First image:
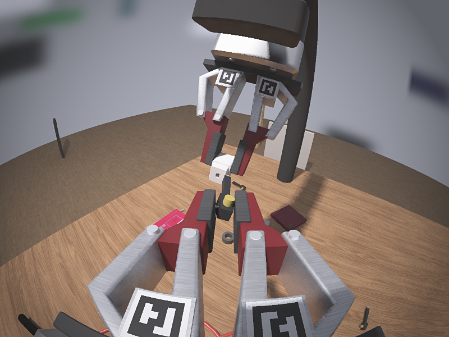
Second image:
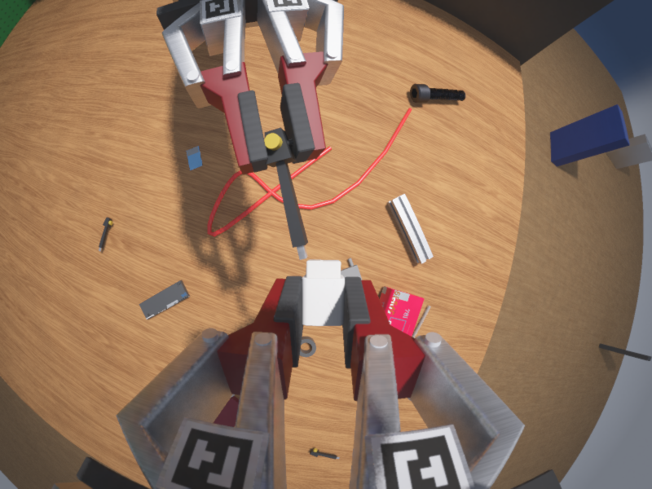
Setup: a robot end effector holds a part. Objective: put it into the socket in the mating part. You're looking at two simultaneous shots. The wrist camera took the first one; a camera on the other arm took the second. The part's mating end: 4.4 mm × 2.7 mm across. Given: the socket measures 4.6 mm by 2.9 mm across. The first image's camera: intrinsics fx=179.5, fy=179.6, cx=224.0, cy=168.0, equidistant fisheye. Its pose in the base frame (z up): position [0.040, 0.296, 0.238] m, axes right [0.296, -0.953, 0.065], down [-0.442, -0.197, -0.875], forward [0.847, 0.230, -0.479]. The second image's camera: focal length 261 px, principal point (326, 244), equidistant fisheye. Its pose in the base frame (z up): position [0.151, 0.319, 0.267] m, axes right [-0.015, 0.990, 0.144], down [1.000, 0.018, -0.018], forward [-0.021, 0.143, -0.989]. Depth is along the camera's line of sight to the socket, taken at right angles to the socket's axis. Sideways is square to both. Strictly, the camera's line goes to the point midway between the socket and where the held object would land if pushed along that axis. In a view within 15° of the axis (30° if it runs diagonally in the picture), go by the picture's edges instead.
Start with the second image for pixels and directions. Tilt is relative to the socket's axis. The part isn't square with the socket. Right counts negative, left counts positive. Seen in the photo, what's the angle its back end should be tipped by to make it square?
-14.0°
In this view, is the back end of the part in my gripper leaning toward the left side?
Yes
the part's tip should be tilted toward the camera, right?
yes
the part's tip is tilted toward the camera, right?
no
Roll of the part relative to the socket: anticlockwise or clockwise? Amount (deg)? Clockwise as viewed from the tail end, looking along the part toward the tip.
Hard to tell from this view: probably between 29.0° clockwise and 12.0° anticlockwise. A closer look or another angle would help.
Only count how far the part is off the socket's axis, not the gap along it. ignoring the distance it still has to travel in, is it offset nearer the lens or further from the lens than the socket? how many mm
nearer the lens, 2 mm
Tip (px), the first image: (226, 176)
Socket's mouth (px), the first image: (217, 175)
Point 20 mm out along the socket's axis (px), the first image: (207, 189)
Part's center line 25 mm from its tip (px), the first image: (225, 192)
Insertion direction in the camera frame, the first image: [0.30, -0.45, 0.84]
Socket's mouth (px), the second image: (323, 260)
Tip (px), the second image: (303, 258)
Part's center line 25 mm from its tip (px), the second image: (288, 194)
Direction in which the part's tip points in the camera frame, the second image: [0.22, 0.96, 0.15]
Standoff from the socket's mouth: 1 mm
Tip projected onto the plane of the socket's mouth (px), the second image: (303, 260)
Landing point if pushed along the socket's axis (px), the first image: (226, 176)
